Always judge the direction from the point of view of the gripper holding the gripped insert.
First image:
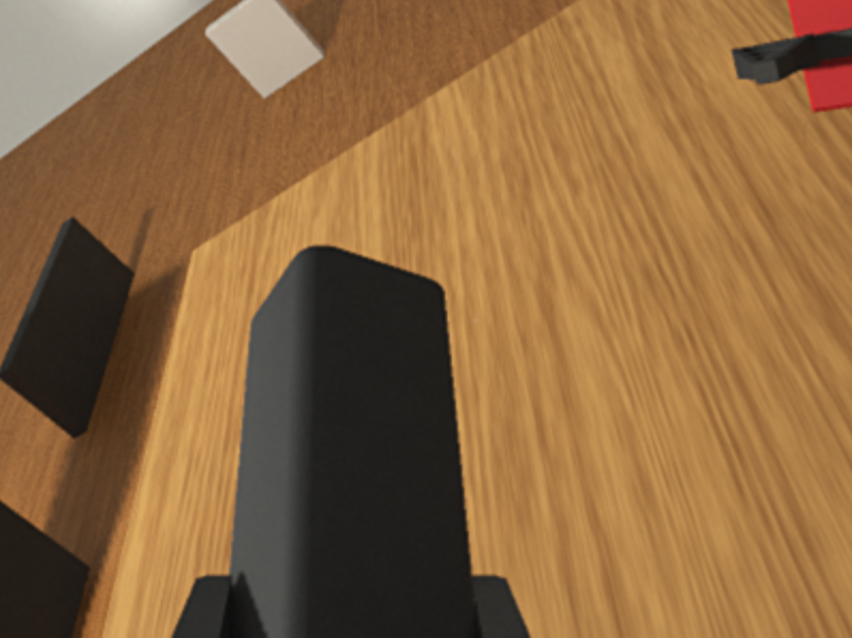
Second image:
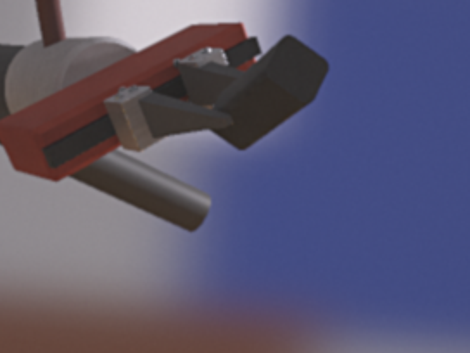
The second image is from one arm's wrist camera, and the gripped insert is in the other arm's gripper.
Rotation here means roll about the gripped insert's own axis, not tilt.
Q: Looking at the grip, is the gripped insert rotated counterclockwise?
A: no
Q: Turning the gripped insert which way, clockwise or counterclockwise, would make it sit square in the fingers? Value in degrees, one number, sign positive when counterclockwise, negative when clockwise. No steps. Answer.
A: +26
